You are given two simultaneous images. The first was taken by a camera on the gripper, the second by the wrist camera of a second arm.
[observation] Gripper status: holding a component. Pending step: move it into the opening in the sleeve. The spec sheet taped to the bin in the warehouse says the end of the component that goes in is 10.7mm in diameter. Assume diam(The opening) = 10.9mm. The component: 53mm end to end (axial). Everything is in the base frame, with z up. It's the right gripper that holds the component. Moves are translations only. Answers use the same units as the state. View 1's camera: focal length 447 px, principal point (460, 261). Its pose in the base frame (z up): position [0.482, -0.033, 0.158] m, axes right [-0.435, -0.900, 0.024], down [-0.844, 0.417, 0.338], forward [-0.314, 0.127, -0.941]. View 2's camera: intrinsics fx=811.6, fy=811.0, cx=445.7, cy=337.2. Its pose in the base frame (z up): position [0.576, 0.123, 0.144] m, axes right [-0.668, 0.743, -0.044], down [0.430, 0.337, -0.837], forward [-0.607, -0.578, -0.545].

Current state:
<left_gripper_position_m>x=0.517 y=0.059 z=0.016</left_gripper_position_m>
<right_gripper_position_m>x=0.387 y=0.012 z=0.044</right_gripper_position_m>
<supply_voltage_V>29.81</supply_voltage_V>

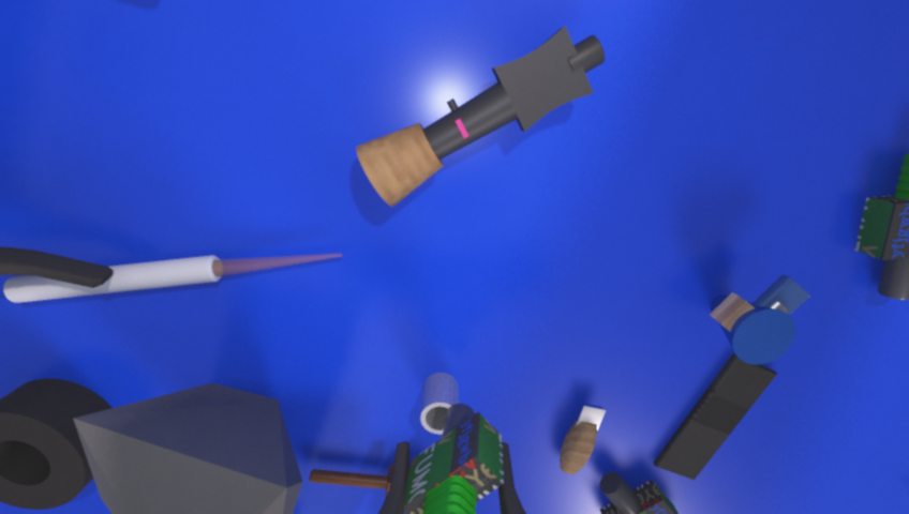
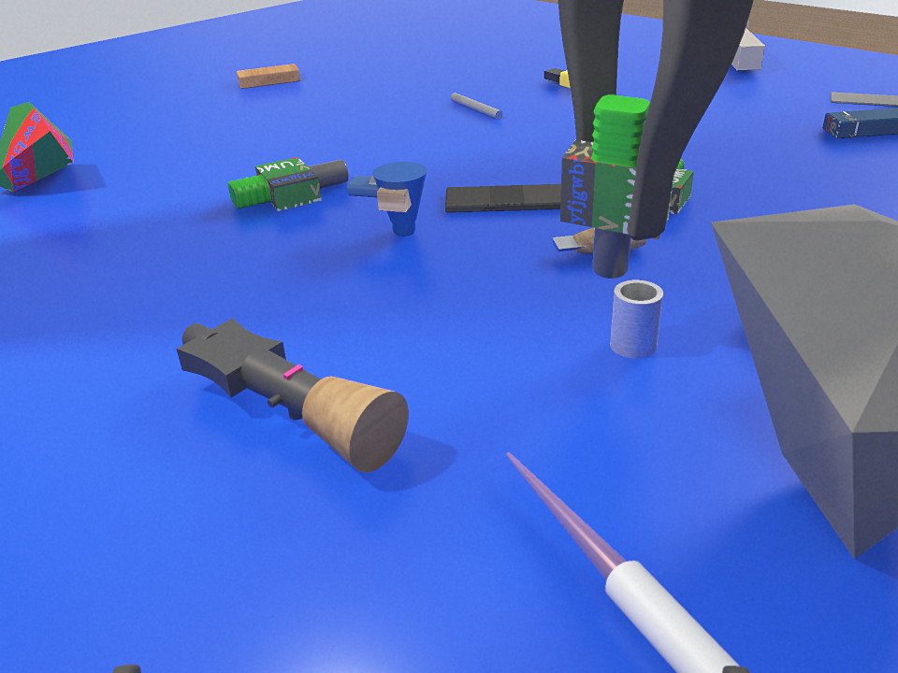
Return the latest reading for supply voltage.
29.81 V

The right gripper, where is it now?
x=0.387 y=0.012 z=0.044

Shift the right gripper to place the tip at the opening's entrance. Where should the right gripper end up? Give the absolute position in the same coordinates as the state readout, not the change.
x=0.385 y=0.021 z=0.039
